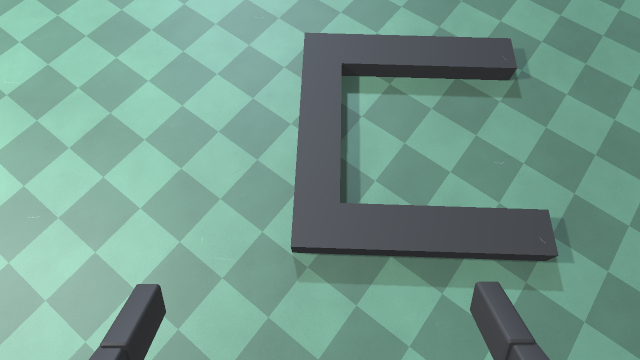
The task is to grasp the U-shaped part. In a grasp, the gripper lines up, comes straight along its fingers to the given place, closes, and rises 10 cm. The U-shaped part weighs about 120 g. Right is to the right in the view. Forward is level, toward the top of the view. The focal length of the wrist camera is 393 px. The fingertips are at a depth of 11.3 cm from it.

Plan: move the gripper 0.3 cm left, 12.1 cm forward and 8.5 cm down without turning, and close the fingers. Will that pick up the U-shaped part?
No

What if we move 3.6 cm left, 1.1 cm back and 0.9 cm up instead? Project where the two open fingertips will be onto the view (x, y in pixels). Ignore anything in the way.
[2, 337] and [348, 334]

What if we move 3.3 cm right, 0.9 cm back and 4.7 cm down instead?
[289, 338] and [517, 336]
